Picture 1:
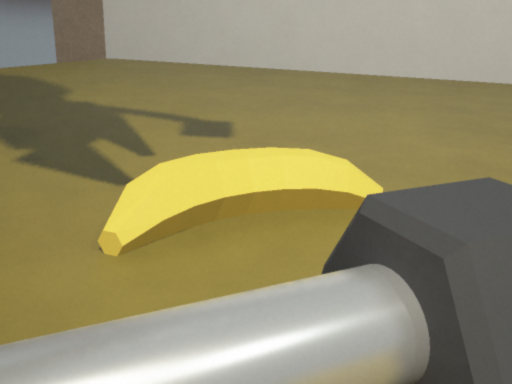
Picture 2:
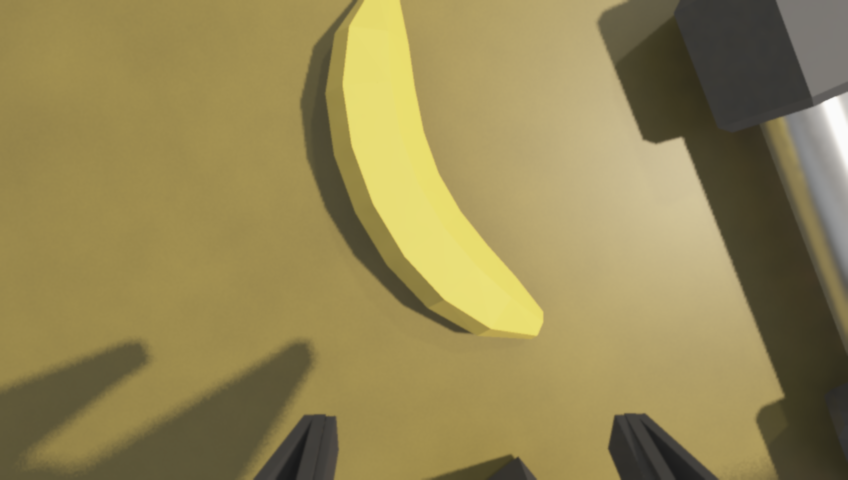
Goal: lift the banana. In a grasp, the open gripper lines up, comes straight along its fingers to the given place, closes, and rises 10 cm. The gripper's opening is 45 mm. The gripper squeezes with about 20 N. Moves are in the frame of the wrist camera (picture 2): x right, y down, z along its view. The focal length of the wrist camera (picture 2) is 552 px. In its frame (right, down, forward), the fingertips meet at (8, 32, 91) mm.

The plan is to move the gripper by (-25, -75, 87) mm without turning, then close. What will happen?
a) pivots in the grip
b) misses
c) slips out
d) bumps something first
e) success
e
